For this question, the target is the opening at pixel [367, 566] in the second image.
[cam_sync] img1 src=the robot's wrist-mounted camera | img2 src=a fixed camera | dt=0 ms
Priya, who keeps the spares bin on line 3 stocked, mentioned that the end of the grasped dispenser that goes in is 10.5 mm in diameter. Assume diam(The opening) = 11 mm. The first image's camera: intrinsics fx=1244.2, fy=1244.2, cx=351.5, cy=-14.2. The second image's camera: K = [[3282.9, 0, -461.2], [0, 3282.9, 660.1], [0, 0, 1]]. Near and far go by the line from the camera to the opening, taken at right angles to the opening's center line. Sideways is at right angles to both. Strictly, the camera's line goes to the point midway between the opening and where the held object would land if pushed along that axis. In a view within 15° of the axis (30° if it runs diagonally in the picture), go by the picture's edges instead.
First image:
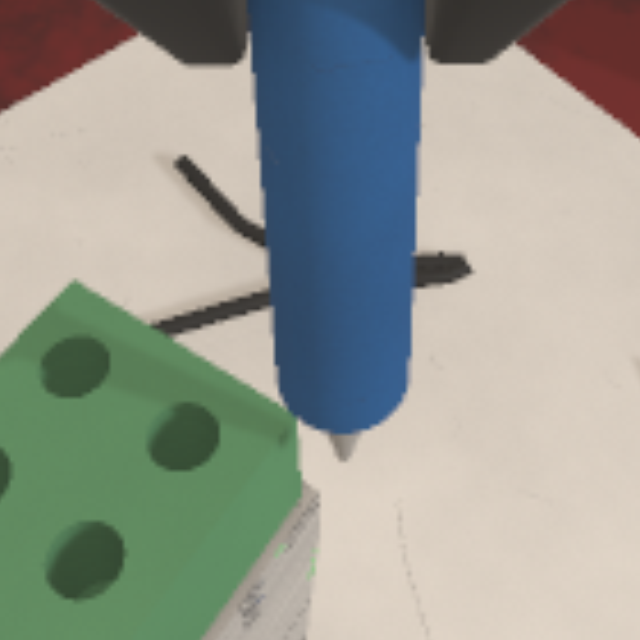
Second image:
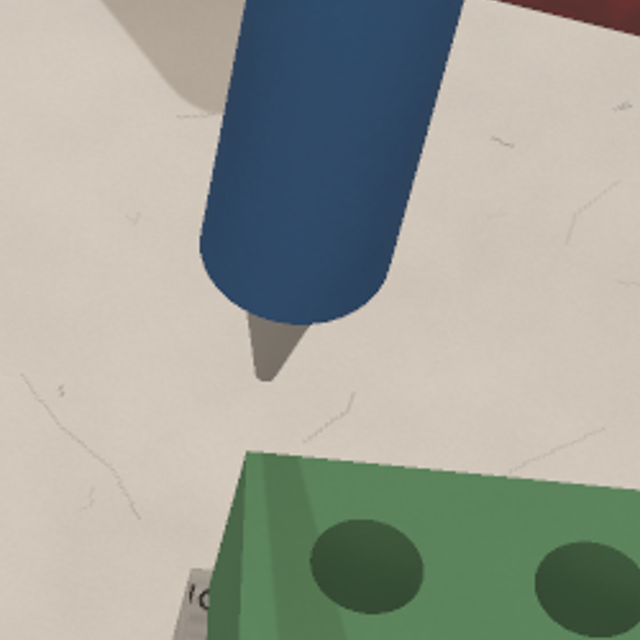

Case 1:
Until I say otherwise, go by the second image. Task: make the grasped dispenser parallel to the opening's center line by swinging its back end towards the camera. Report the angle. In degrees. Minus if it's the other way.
-1
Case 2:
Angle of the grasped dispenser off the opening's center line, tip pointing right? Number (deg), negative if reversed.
+1
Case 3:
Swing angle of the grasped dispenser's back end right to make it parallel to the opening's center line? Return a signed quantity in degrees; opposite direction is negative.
+1
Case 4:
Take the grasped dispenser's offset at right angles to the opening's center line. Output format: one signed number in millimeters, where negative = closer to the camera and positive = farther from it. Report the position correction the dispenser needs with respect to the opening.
-19.0
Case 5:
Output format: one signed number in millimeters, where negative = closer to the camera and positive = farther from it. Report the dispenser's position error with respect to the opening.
19.0
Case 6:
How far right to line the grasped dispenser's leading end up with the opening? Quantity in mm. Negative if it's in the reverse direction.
+15.1
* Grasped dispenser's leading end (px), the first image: [344, 455]
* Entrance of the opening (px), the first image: [183, 436]
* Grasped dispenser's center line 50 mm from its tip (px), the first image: [340, 237]
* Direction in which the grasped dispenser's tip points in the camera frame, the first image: [0.01, 0.77, 0.64]
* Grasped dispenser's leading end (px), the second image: [265, 373]
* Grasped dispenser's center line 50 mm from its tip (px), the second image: [341, 50]
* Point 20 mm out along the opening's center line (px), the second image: [407, 451]
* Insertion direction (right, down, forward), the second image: [0.03, 0.51, 0.86]
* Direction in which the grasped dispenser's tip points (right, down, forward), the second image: [0.06, 0.49, 0.87]
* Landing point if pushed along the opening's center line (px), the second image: [265, 374]
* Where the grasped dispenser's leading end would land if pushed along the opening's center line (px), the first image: [344, 455]
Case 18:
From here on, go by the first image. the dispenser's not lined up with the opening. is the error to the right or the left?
to the right
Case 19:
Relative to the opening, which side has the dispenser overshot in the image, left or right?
Right
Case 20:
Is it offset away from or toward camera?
Toward
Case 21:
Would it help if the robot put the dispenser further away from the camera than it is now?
Yes
